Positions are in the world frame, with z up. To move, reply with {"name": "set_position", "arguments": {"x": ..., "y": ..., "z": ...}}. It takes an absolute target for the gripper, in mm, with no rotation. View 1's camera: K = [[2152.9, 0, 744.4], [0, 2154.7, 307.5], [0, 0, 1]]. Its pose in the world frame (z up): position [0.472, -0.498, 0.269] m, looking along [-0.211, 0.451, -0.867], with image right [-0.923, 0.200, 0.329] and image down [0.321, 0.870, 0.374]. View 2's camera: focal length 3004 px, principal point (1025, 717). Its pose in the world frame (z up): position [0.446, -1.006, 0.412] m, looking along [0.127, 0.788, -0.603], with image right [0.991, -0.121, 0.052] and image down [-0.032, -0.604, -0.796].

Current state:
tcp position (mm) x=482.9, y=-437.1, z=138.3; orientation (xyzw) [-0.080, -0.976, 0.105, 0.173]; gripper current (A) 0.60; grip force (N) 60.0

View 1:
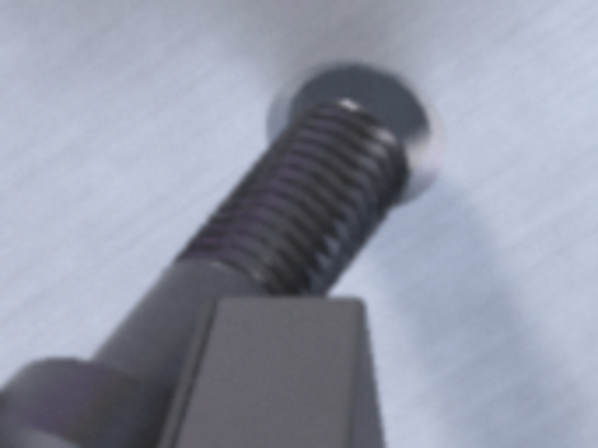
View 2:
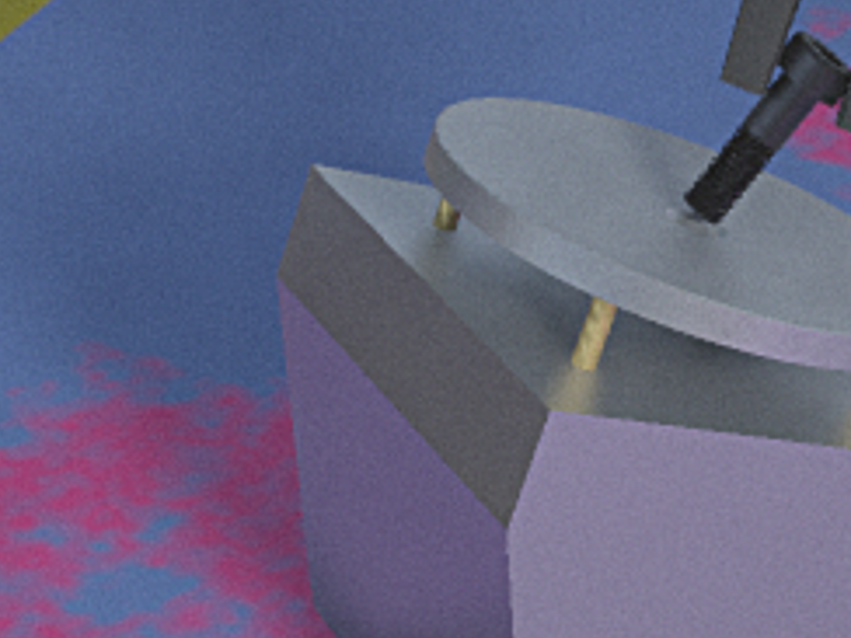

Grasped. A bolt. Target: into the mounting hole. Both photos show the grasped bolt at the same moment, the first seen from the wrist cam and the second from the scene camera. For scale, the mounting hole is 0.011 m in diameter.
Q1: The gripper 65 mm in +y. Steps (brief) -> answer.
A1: Now at x=482.9, y=-437.1, z=138.3
Move by x=0.0, y=65.0, z=0.0
x: 482.9 + 0.0 = 482.9
y: -437.1 + 65.0 = -372.1
z: 138.3 + 0.0 = 138.3
Answer: {"name": "set_position", "arguments": {"x": 482.9, "y": -372.1, "z": 138.3}}
